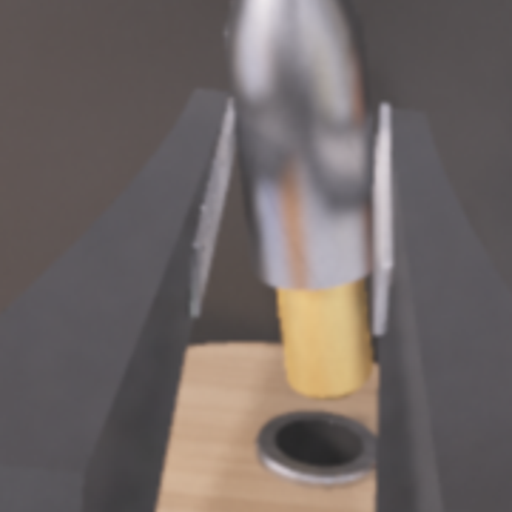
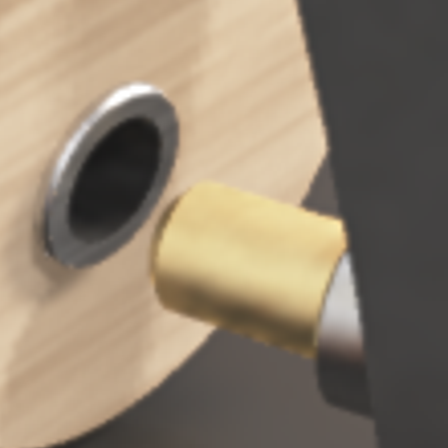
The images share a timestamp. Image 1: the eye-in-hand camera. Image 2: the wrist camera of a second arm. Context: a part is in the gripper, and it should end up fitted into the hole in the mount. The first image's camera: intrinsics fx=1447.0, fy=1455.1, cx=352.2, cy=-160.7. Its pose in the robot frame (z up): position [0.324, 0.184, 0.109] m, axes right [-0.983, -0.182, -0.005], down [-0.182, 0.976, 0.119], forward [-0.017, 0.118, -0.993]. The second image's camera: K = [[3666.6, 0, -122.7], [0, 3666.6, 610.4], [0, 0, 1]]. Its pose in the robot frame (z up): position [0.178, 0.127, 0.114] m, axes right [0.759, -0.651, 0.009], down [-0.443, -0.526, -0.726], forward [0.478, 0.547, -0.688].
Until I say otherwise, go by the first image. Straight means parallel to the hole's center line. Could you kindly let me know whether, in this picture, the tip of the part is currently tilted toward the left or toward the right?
The tip is tilted toward the right.
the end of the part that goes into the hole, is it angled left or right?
right
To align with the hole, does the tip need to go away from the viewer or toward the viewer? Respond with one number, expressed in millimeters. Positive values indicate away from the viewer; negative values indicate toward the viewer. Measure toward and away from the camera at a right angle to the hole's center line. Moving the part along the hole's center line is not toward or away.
-1.4
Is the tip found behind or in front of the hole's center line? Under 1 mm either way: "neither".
Behind
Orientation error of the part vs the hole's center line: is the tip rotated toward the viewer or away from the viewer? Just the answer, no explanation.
Away
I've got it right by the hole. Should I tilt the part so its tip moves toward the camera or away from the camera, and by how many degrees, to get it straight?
Tip toward the camera, 5.0°
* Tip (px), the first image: (331, 383)
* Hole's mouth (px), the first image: (319, 442)
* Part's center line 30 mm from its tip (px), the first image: (301, 103)
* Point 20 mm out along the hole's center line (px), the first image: (339, 252)
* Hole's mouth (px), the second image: (114, 180)
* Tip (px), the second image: (171, 240)
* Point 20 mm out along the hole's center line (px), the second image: (356, 319)
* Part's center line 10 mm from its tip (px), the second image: (310, 285)
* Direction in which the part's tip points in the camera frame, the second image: [-0.83, -0.33, 0.45]
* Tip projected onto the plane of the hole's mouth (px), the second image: (106, 202)
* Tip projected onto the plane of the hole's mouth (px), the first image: (325, 435)
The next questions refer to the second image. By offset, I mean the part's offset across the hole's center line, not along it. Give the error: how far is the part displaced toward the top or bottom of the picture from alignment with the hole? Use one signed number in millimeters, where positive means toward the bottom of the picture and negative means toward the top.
+1.5 mm
